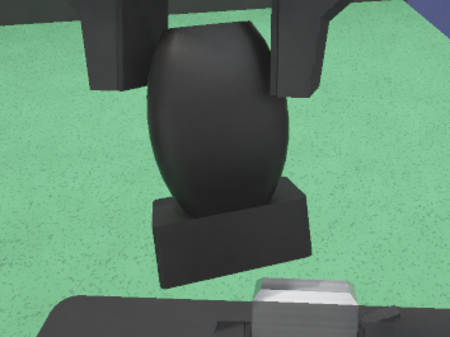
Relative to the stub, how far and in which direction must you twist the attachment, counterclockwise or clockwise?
Twist it 17° clockwise.
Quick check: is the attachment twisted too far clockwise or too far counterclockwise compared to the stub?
counterclockwise
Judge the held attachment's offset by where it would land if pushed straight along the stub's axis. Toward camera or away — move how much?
2.1 mm toward the camera.
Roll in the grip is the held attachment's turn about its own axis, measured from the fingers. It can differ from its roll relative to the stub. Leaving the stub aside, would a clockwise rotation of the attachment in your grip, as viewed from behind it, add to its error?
No
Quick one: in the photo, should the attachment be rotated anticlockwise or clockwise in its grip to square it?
It should be rotated clockwise in its grip.
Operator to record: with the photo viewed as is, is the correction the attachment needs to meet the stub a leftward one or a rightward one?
Rightward
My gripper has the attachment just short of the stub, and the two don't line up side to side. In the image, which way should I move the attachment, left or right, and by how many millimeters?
Right, 16.4 mm
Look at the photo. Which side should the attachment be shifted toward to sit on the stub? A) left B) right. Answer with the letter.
B
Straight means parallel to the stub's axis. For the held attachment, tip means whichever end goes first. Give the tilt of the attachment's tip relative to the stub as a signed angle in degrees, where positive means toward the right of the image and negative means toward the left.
+7°
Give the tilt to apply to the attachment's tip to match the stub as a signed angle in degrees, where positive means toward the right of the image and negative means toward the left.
-7°
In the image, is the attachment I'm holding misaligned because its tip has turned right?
Yes
